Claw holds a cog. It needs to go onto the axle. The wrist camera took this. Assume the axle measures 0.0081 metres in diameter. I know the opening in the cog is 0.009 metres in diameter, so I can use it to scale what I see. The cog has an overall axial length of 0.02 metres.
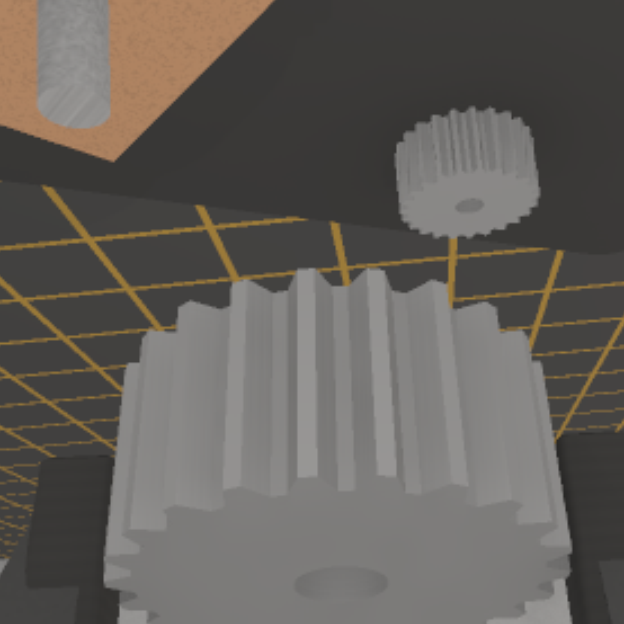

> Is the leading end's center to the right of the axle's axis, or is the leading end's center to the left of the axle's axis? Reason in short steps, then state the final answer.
Leading end at (336, 406), axle at (74, 108)
Gap along the axis ≈ 38.7 mm
Pushed straight on, it lands at (311, 83)
Its miss has a component of 239.3 px to the right
Scale that way ≈ 8.9 px/mm
Offset = 239.3 / 8.9 = 26.9 mm
Answer: right

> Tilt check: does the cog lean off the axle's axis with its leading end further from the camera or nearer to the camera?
further

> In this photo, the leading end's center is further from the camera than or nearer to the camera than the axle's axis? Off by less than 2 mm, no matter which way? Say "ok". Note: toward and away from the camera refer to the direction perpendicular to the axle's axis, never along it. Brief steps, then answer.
Leading end at (336, 406), axle at (74, 108)
Gap along the axis ≈ 38.7 mm
Pushed straight on, it lands at (311, 83)
Its miss has a component of 33.0 px nearer to the camera
Scale that way ≈ 5.4 px/mm
Offset = 33.0 / 5.4 = 6.1 mm
Answer: nearer

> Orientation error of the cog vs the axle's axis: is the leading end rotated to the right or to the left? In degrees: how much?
5° right

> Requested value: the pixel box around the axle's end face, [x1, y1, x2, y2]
[36, 86, 110, 128]

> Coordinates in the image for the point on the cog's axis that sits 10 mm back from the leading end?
(338, 491)

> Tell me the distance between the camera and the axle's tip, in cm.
11.8 cm

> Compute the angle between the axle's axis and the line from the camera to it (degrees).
56

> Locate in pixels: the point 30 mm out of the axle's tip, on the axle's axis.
(76, 354)

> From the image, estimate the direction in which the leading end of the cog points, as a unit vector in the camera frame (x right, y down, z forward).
[-0.05, -0.87, 0.49]
